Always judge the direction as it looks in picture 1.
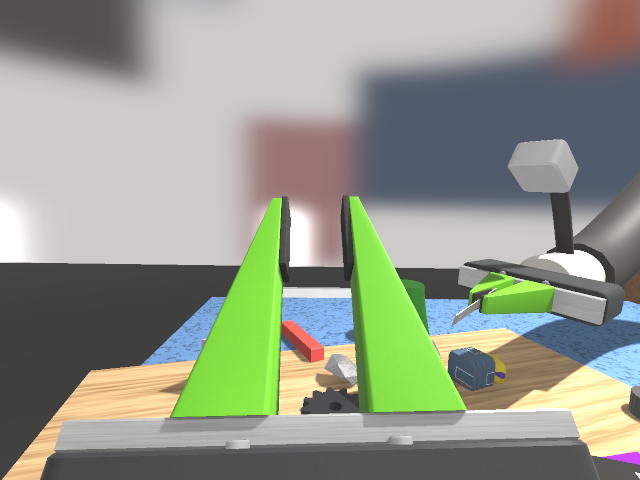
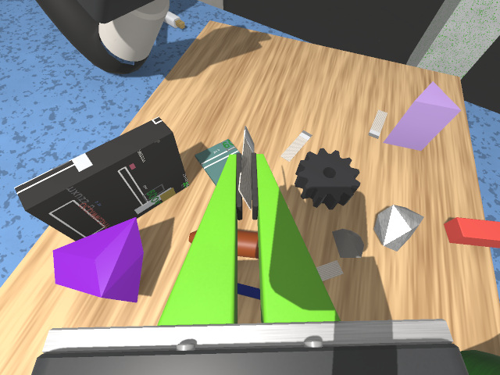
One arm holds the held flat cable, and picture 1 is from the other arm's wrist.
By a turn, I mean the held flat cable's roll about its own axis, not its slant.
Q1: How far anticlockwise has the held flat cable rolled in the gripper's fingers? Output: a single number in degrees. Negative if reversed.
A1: -22
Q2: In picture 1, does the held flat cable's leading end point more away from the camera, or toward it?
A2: toward
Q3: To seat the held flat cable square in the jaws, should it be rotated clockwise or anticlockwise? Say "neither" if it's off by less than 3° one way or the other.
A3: anticlockwise
